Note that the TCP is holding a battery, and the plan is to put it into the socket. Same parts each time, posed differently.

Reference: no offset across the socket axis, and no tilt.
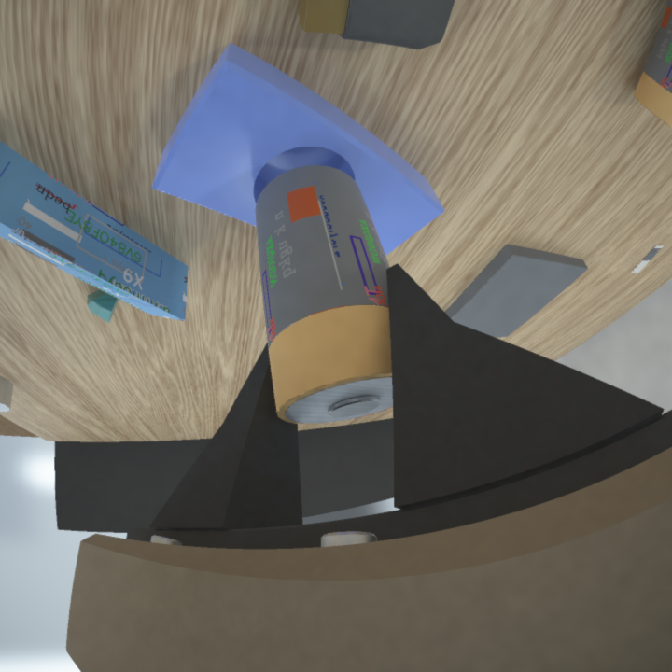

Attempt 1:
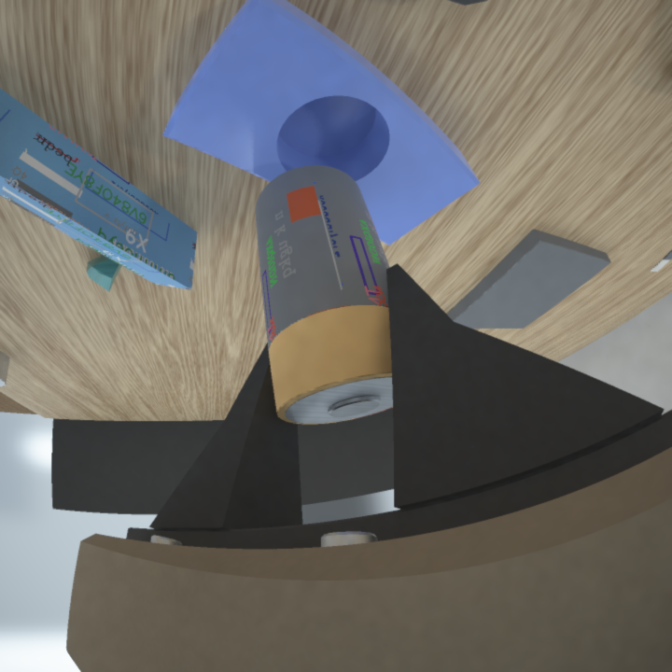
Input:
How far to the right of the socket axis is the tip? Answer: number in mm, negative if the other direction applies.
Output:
-11.1
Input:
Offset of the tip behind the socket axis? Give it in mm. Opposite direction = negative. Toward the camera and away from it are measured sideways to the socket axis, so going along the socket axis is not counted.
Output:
15.0
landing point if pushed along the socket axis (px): (306,188)
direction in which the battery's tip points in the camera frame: [-0.20, -0.88, 0.44]

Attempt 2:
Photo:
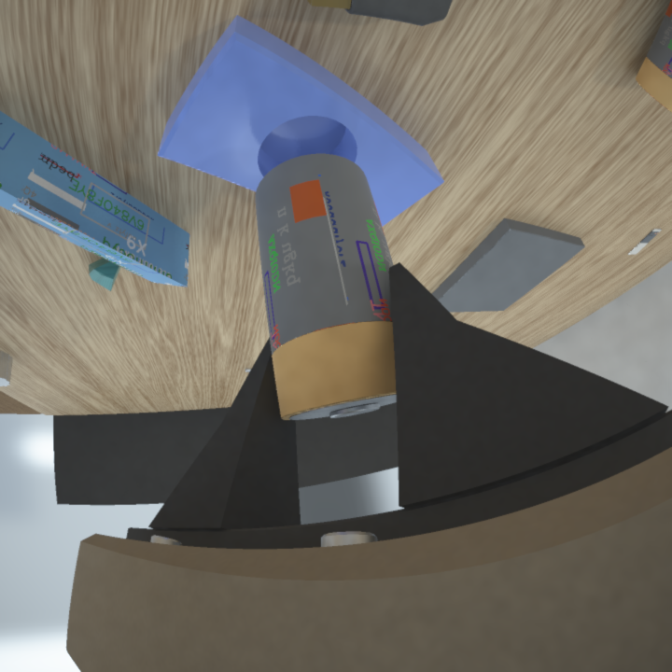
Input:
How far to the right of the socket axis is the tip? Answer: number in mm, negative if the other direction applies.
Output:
-1.4
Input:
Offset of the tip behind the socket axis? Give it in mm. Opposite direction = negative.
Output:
-1.9
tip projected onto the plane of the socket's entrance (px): (302,154)
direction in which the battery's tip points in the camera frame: [-0.18, -0.94, 0.29]

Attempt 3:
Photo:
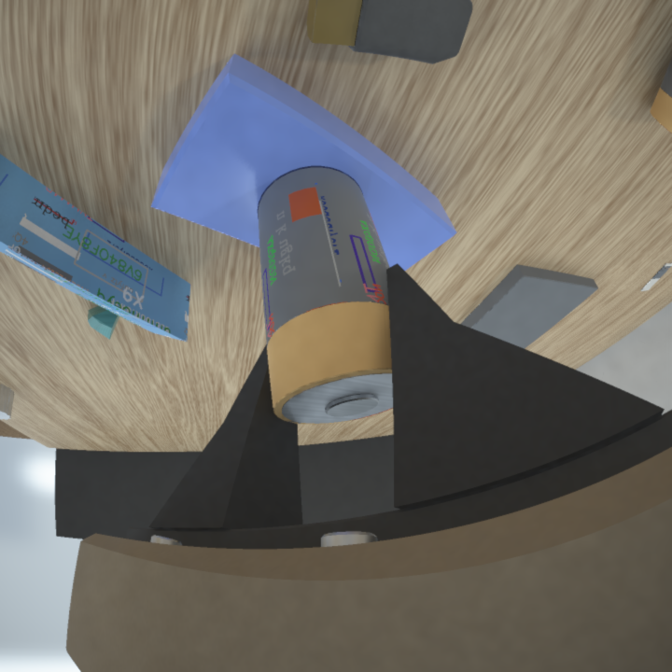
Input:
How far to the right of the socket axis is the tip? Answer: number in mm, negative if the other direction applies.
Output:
0.0
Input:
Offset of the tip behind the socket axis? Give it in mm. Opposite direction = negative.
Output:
0.0
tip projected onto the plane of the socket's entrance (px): (311,210)
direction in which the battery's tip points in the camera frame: [-0.18, -0.86, 0.47]
